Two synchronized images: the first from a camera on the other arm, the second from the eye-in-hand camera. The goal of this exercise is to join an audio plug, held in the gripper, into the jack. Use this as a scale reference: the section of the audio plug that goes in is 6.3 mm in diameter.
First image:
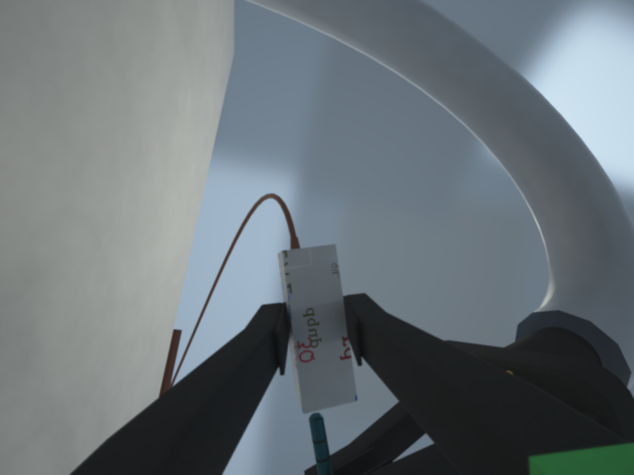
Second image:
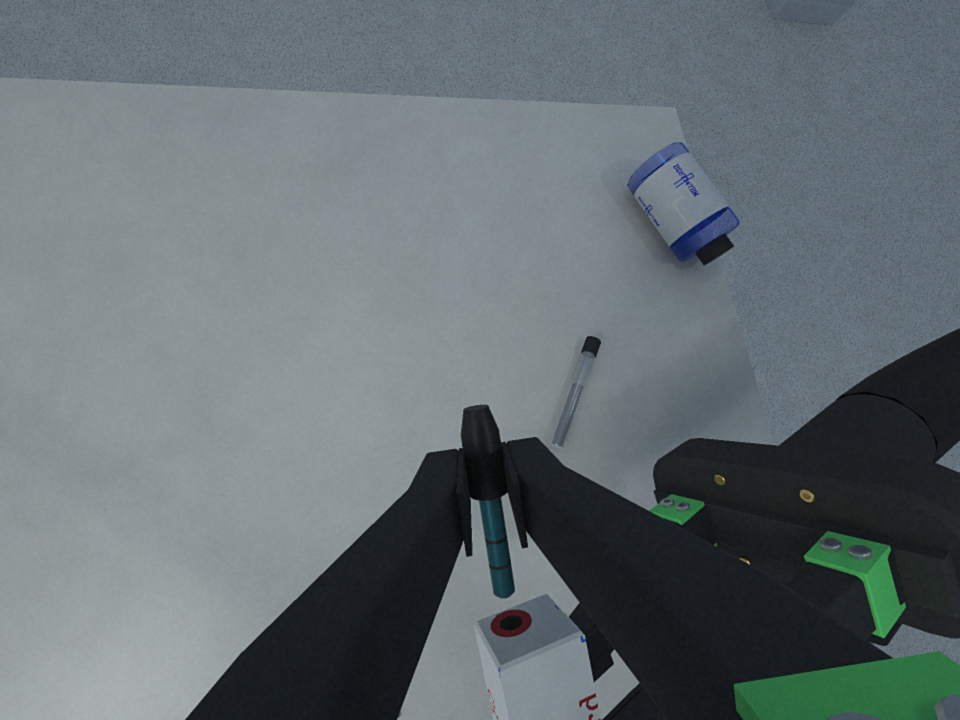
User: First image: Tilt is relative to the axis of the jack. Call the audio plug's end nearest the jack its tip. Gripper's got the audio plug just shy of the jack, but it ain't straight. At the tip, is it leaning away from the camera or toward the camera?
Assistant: Away

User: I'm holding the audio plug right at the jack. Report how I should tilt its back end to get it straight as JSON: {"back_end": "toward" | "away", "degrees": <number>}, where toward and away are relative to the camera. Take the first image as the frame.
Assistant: {"back_end": "away", "degrees": 2}

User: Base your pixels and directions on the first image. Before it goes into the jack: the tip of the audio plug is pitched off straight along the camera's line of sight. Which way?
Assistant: Away from the lens

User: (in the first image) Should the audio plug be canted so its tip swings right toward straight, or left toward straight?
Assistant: Right

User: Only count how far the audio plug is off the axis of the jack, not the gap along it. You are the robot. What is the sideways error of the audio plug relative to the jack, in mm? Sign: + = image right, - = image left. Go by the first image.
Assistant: -1 mm
